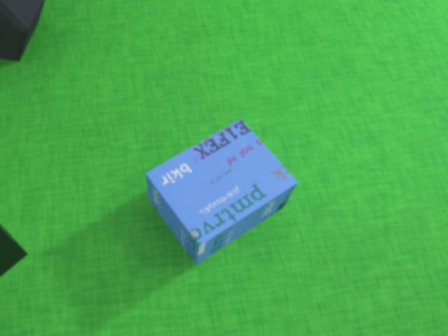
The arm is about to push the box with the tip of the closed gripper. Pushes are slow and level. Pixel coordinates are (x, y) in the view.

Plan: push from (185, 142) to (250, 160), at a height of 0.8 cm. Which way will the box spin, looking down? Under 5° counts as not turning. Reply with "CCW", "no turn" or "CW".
CW
